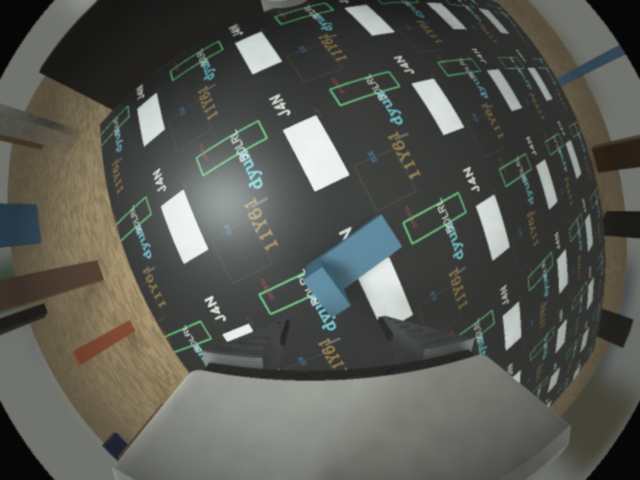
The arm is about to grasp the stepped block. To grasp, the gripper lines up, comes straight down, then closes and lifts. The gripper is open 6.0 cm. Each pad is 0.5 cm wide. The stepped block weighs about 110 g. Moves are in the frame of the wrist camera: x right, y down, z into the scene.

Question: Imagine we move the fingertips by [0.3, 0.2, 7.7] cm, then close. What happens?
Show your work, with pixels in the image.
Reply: Open fingertips: [302, 297] and [361, 295]
Their height above the table: 3.8 cm
Way in: clear.
The fingers overlap it by 3.2 cm from their tips.
Width at the pads: 2.5 cm
Once gripped, the pads press on it about 10° from head-on.
Weight: about 110 g
Center of mass: [344, 266], 3.1 cm horizontally from the middle of where it's gripped
The pads can hold that.
Answer: It's held firmly, and lifts cleanly.
